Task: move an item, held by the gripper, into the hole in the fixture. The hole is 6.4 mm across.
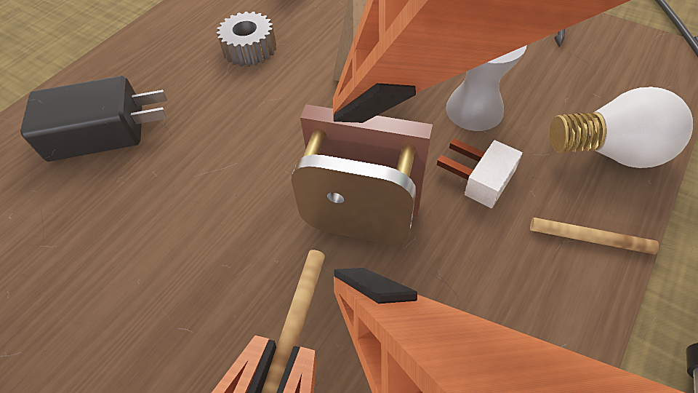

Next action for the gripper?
It's lined up and straight, so slide it straight in.

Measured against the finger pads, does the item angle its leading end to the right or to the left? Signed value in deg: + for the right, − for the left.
0.0
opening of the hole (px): (335, 197)
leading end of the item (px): (317, 254)
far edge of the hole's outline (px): (334, 202)
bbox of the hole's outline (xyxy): [327, 192, 344, 203]
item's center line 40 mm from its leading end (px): (277, 373)
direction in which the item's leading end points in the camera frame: [0.25, -0.80, 0.54]
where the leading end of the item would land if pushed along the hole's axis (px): (335, 197)
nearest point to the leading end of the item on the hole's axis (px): (317, 254)
